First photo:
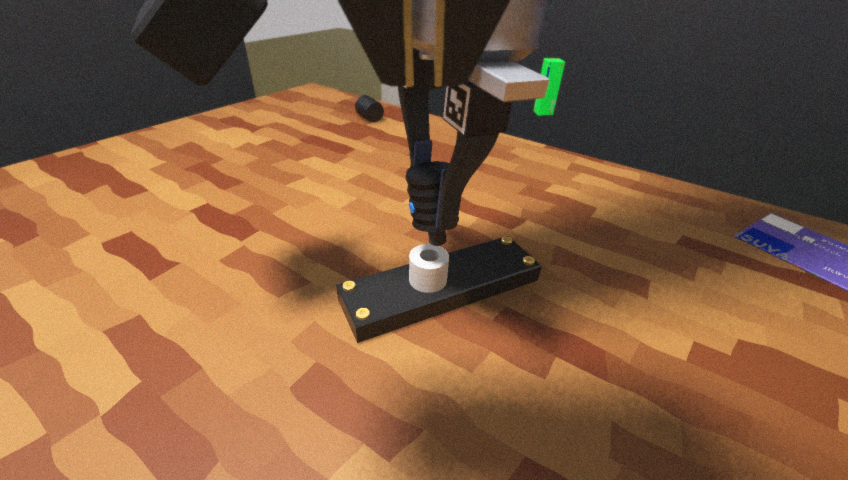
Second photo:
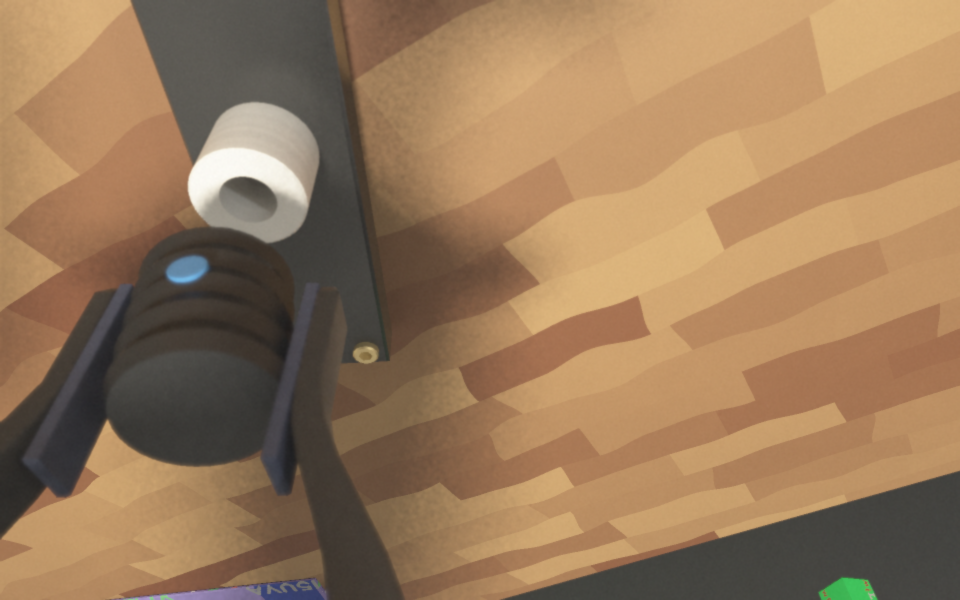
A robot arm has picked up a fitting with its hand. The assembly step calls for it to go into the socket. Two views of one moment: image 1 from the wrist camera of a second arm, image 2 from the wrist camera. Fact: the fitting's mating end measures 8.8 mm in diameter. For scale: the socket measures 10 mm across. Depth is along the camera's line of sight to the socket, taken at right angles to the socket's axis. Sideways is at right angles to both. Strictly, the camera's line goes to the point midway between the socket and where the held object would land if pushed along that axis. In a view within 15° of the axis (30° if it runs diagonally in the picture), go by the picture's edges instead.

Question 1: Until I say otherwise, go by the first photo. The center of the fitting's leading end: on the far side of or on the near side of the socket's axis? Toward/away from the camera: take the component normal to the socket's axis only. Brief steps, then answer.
The first photo: tip at [438, 241], socket at [429, 255]
The second photo: tip at [225, 248], socket at [248, 200]
Let g be the gap along the axis, d the offset away from the first photo's camera, and s the offset to the right in the first photo
s ≈ 3.9 mm
In the first photo it looks 7.0 mm out along the axis: 0.78 g + 0.62 d - 0.01 s = 7.0
In the second photo it looks -0.9 mm across the axis (right is positive): 1.0 d = -0.9
Solving: g = 9.7 mm, d = -0.9 mm
Final answer: Near side
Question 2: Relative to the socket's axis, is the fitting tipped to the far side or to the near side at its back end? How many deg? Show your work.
If it were straight, the fitting would be seen about 54° from end-on
It's seen about 60° from end-on
Its back end leans 60 - 54 = 6° to the far side, so its tip points to the near side
Final answer: Far side, 6 degrees
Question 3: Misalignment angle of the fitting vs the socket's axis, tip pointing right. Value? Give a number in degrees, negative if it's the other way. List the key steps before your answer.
Tip at [438, 241]
30 mm back along its center line: [431, 185]
If it were straight, that would be at [441, 188]
The difference has a component of 10.9 px left
At about 2.2 px/mm, that's 10.9 / 2.2 = 5.0 mm
Its back end leans asin(5.0 / 30) = 10° that way, so its tip points right
Final answer: 10
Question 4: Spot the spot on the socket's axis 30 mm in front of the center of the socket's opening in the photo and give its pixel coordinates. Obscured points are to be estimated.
[432, 204]
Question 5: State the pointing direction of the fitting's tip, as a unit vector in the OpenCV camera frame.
[0.12, 0.86, 0.49]
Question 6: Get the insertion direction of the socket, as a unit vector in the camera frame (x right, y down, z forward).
[-0.04, 0.81, 0.59]
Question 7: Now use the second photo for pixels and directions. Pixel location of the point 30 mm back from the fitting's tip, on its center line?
[206, 370]
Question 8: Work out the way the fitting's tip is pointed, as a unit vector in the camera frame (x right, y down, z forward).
[-0.22, -0.61, 0.76]
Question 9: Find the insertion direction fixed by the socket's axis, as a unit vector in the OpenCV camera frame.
[-0.05, -0.69, 0.72]
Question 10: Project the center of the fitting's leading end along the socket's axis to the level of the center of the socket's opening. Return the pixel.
[237, 214]
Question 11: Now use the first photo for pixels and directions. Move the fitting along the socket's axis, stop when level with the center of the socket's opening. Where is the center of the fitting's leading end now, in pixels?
[436, 256]
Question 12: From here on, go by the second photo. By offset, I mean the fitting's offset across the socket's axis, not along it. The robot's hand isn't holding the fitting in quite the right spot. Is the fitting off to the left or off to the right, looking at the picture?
It's off to the left.
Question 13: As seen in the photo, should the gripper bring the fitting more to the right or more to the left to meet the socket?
It should bring it more to the right.
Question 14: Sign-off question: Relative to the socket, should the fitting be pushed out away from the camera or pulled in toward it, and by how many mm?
In toward the camera, 3.9 mm
